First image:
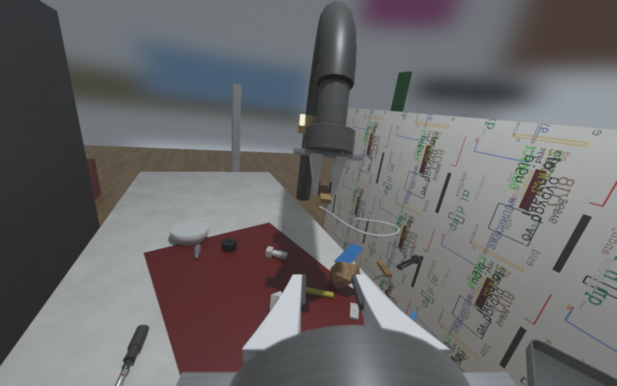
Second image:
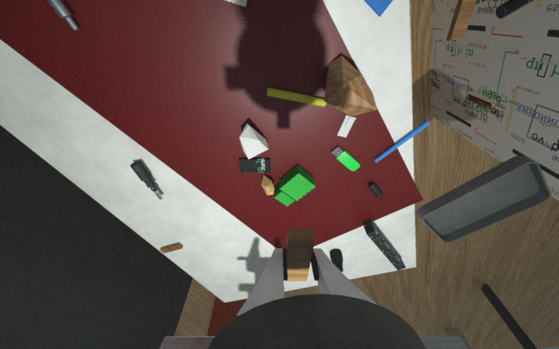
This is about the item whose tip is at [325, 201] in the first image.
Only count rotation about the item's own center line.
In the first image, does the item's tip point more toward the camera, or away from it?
toward
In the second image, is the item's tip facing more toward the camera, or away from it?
away
